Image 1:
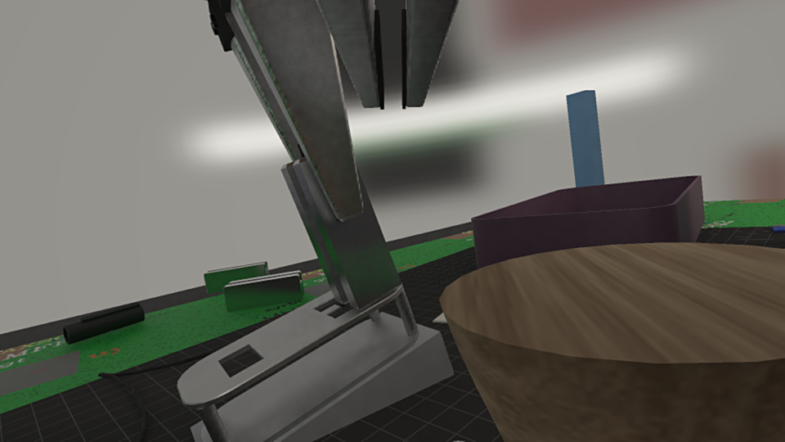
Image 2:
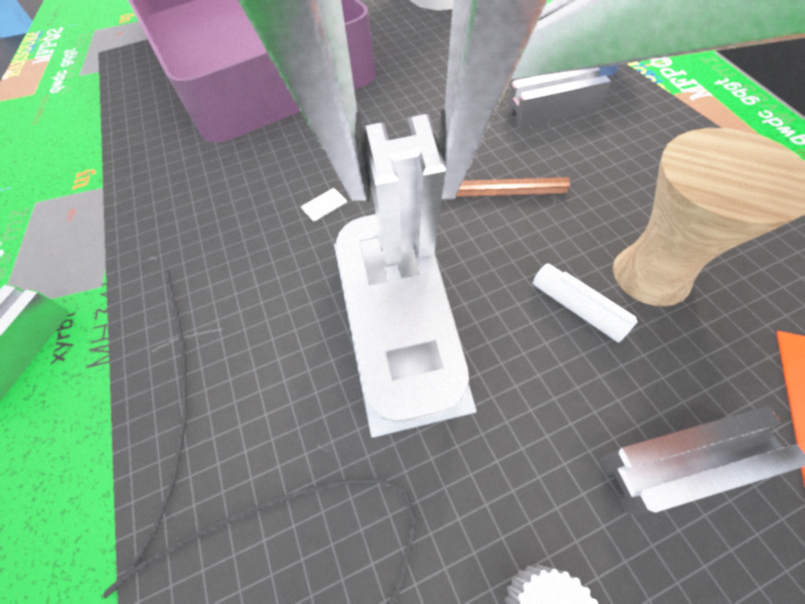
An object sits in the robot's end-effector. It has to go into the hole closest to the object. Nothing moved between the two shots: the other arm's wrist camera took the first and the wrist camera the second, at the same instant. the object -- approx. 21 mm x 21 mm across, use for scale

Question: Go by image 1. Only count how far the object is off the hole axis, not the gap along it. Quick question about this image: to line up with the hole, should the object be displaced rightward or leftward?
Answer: It should be displaced leftward.
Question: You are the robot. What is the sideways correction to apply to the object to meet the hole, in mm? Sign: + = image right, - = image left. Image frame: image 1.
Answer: -9.3 mm
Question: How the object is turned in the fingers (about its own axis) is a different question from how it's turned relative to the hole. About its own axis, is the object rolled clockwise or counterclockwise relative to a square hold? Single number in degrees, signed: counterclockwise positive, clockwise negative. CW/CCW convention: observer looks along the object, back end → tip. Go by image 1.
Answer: +12
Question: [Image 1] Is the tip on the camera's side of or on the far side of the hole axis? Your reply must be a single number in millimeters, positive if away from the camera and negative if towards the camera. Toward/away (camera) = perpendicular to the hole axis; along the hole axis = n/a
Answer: -5.6
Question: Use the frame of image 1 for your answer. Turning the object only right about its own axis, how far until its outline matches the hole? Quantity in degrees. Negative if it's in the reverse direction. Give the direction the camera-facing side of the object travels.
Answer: 0
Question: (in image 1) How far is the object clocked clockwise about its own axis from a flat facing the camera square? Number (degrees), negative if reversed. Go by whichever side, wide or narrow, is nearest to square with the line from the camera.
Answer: -23
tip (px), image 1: (369, 295)
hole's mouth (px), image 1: (347, 300)
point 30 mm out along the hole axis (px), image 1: (322, 234)
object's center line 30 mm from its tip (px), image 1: (342, 228)
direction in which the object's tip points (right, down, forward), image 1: [0.34, 0.92, 0.21]
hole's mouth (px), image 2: (389, 256)
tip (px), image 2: (405, 239)
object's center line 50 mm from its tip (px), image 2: (403, 168)
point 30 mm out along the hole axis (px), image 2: (384, 220)
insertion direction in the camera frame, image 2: [0.02, 0.33, 0.94]
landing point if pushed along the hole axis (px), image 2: (405, 239)
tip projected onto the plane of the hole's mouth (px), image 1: (369, 296)
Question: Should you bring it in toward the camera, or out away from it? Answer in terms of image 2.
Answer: In toward the camera
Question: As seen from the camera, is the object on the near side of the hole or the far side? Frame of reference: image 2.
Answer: far
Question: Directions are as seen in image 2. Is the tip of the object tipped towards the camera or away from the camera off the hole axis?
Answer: away
